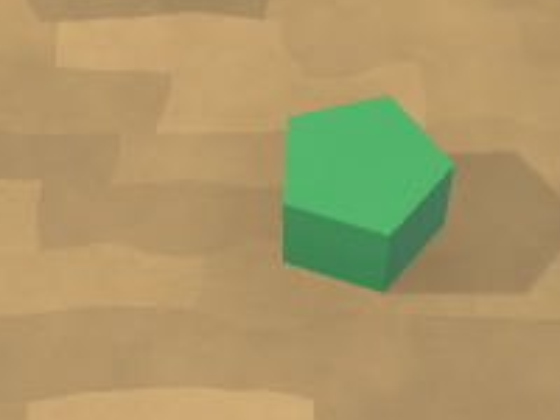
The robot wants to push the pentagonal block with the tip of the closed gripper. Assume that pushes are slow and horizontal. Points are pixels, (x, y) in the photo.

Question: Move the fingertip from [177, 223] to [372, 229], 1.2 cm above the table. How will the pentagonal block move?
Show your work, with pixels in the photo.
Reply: In the photo, it goes mostly right.
The center of mass is at [358, 192].
The push's line passes below the center of mass.
Pushing right, below the center of mass, turns it counterclockwise.
Answer: It slides, and turns counterclockwise by about 35° (seen from above).
